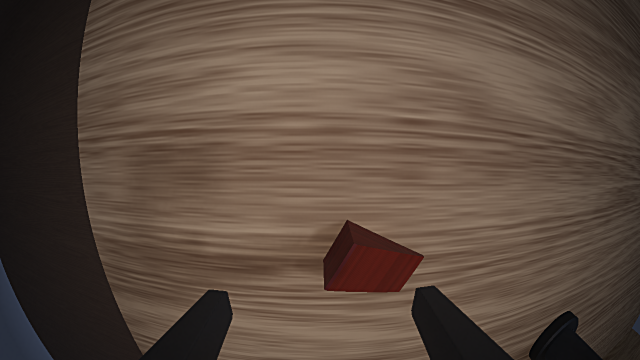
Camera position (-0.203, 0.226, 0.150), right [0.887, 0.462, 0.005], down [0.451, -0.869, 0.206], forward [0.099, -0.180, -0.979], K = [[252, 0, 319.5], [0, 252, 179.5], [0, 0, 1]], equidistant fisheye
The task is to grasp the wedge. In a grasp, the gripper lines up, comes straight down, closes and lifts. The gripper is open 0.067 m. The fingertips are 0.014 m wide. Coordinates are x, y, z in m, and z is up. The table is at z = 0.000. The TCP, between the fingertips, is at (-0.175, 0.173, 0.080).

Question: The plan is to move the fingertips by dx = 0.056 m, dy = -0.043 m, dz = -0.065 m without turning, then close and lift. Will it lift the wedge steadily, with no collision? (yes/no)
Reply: no

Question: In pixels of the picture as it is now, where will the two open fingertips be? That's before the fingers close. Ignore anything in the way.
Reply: (315, 315) and (408, 309)

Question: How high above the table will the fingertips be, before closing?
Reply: 0.014 m

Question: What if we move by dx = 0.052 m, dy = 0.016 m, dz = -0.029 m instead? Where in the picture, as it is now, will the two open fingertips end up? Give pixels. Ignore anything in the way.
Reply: (363, 282) and (481, 267)

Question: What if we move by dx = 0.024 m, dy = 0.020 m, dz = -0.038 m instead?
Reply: (314, 245) and (444, 237)
